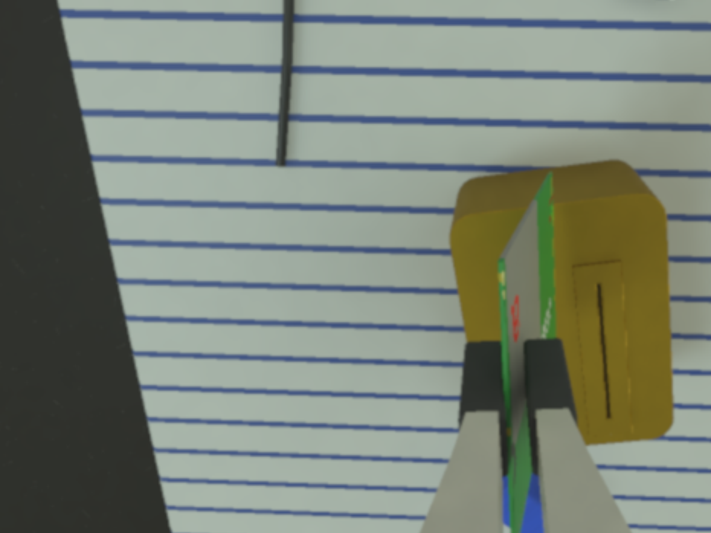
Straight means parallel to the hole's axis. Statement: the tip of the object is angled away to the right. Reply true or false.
true
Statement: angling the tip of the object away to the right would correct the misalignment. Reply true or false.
false
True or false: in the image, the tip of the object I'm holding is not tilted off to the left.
True
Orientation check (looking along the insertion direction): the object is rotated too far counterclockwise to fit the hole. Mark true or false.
False
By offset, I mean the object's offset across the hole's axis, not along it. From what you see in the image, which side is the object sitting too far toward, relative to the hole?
The left
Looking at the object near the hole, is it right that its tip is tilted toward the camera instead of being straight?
No
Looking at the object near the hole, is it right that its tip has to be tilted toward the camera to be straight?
Yes
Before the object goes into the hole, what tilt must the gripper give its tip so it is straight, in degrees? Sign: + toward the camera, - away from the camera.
+10°
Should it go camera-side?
No.
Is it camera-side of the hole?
Yes.
